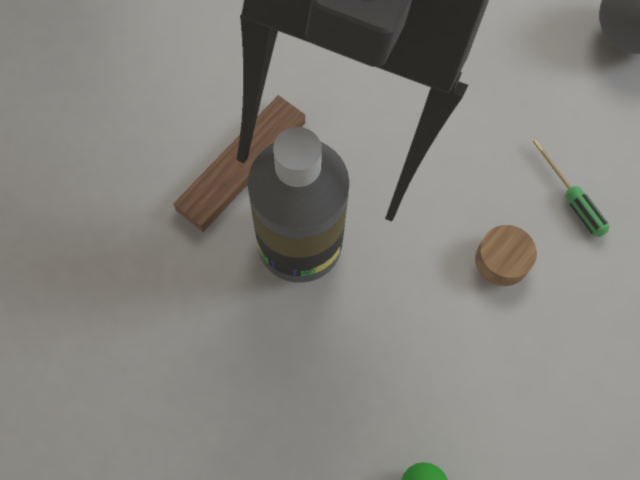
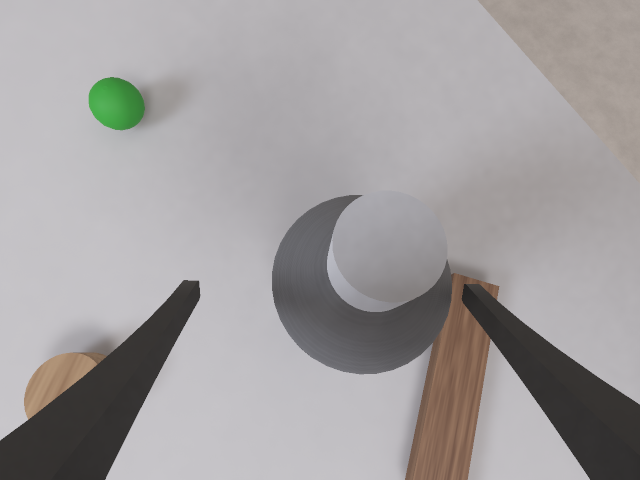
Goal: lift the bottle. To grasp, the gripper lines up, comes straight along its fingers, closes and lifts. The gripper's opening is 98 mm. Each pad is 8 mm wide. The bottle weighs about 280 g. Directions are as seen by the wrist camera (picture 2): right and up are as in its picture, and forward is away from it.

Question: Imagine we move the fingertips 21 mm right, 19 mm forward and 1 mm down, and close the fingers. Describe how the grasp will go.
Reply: It's held firmly, and lifts cleanly.
